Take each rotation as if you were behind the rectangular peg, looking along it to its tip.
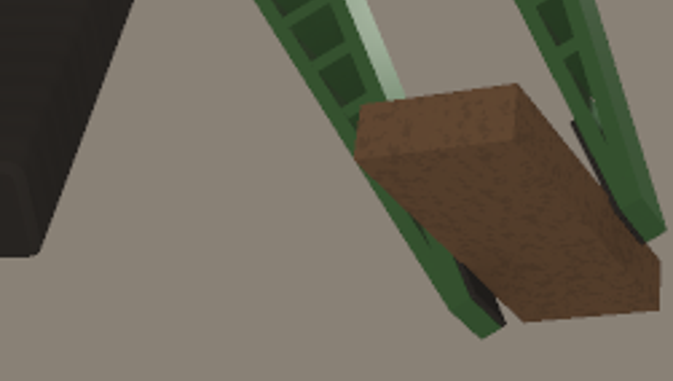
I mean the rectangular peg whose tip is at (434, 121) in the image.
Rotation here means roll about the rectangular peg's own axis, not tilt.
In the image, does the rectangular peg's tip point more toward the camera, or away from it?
toward
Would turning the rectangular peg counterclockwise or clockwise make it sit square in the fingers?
clockwise
